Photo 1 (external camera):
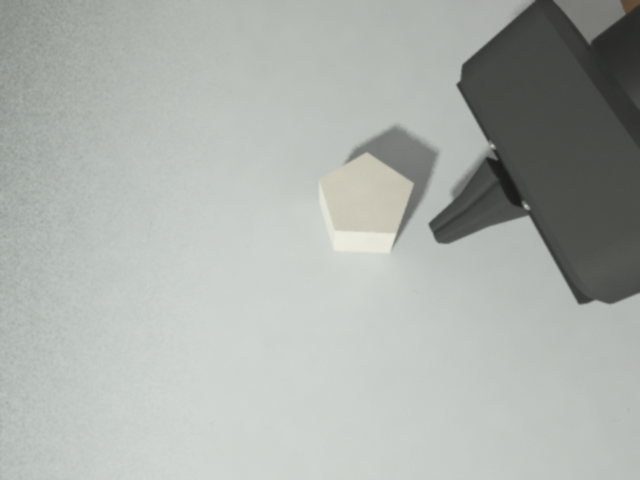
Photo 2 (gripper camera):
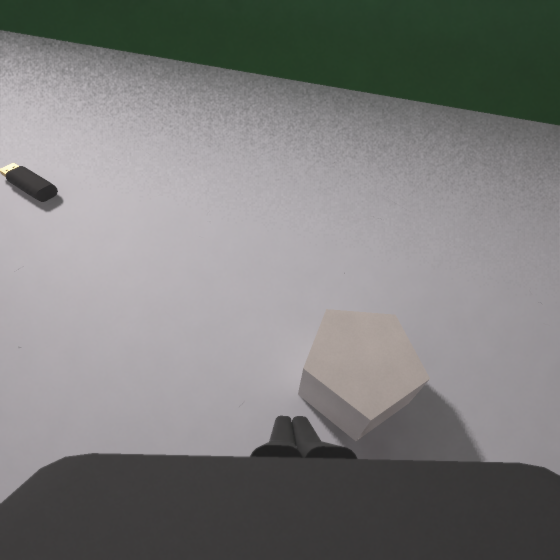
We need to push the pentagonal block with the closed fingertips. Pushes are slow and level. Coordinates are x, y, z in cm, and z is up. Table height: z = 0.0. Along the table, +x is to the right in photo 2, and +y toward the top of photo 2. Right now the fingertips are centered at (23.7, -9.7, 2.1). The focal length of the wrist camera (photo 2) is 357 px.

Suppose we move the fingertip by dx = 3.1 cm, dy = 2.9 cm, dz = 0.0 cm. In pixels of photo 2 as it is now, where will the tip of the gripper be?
(356, 366)

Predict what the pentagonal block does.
It slides along with almost no turn.

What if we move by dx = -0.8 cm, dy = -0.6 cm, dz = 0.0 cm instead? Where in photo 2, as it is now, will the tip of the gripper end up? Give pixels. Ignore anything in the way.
(271, 447)

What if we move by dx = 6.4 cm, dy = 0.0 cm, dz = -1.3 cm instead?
(437, 442)

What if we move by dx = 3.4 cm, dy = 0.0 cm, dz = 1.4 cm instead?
(384, 421)
